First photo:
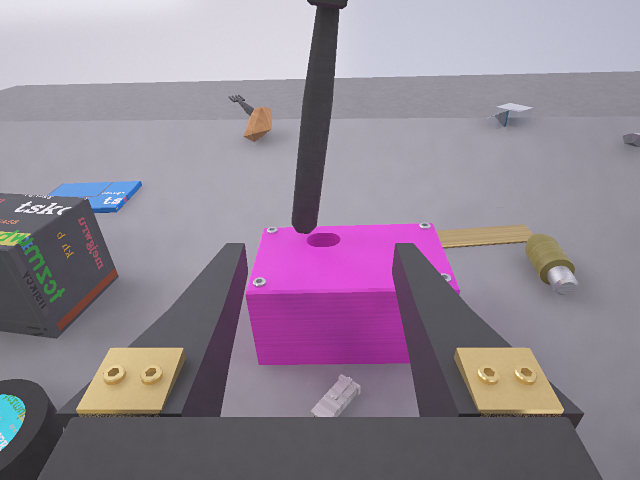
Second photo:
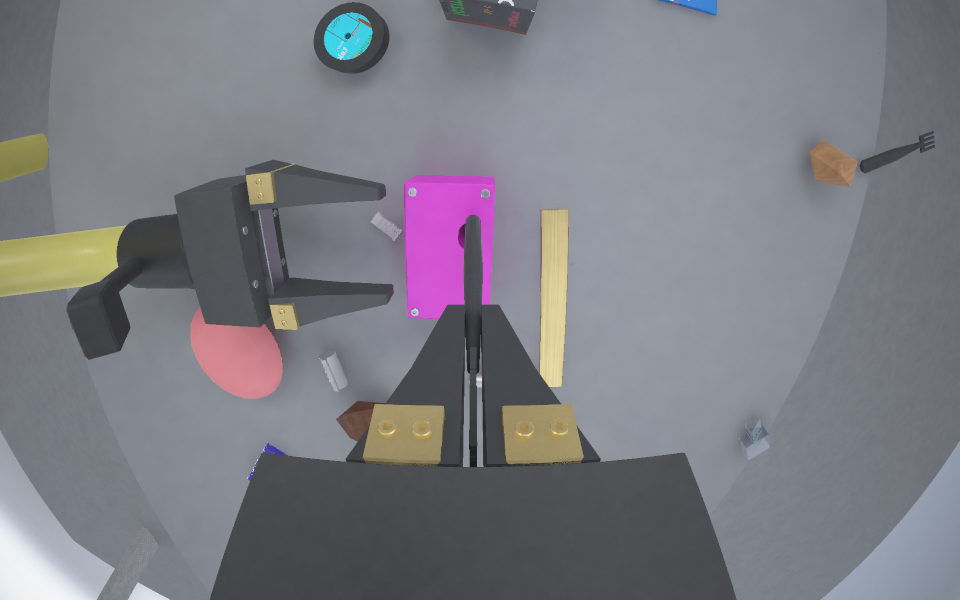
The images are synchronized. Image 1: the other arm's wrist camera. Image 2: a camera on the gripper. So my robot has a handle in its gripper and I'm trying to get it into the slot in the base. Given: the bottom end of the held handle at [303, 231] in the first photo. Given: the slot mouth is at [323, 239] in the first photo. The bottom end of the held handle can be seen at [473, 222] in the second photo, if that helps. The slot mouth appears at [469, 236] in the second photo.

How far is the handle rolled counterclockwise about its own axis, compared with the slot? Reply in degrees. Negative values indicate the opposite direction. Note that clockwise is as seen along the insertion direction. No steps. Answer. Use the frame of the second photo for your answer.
1.5

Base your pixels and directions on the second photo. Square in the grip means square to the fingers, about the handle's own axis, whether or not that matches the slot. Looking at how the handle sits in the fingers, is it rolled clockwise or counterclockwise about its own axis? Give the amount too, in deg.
0.0°

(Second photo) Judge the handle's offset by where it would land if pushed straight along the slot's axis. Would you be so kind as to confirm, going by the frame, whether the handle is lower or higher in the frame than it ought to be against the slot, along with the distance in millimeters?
Higher, 9.9 mm

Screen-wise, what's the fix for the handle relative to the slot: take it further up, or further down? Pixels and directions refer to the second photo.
Take it further down on the screen.

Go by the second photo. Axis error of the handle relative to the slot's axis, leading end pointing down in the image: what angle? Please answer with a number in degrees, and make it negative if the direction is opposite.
-9.6

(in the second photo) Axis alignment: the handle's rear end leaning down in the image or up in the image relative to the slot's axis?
Down

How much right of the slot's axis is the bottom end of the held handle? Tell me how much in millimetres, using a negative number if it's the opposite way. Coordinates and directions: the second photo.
2.7

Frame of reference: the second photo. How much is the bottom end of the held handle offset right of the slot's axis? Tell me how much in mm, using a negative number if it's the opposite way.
2.7

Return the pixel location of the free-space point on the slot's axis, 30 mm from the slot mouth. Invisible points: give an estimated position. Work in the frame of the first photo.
[320, 184]

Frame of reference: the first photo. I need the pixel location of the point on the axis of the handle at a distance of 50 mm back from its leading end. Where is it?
[314, 132]

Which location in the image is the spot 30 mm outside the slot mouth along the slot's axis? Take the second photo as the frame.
[466, 250]

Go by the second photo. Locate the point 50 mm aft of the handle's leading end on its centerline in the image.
[473, 261]

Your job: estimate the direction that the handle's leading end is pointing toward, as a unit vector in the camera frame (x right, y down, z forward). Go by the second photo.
[0.00, -0.55, 0.84]

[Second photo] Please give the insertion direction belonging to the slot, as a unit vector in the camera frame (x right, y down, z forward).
[0.04, -0.40, 0.91]

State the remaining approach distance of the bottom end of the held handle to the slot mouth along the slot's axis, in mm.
4.0 mm

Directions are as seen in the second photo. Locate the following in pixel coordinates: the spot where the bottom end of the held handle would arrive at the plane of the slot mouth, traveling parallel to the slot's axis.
[473, 220]

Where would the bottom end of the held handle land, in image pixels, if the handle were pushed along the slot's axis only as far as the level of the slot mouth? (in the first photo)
[303, 237]
